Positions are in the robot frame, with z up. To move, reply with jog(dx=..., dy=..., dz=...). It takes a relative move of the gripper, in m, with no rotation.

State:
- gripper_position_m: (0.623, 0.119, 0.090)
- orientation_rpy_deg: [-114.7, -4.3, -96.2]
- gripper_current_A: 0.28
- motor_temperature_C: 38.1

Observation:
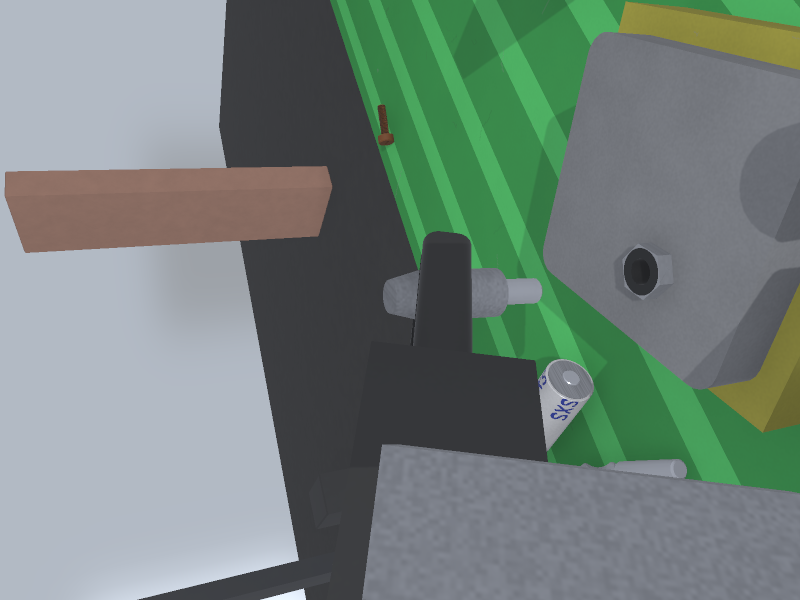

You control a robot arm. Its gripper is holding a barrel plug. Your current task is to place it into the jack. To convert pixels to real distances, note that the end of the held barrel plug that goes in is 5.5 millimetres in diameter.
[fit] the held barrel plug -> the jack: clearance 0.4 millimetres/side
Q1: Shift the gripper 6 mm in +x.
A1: jog(dx=0.006, dy=0.000, dz=0.000)
